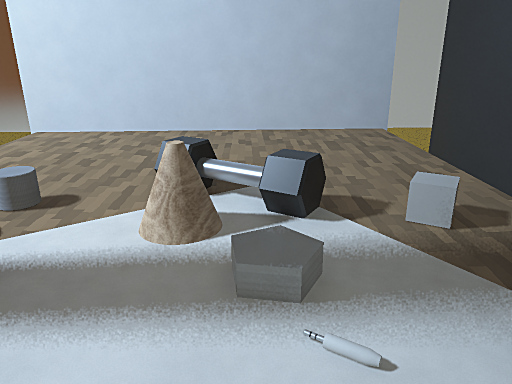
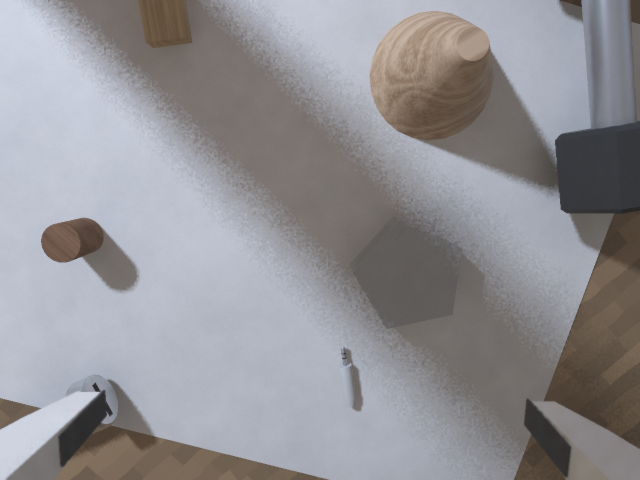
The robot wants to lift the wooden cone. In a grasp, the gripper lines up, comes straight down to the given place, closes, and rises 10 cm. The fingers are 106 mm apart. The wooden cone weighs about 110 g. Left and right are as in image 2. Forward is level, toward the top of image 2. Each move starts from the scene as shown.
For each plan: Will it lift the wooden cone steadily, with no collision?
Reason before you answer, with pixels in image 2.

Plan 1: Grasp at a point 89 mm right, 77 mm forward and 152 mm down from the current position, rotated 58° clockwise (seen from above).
Open fingertips: [435, 47] and [524, 217]
Their height above the table: 61 mm
Way in: a finger hits the wooden cone at [447, 36].
Answer: No.

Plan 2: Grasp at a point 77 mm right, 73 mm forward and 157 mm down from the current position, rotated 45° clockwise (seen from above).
Open fingertips: [391, 72] and [516, 210]
Their height above the table: 56 mm
Way in: clear.
Between the pads: nothing. They close 8 mm to the side of it.
Answer: No.
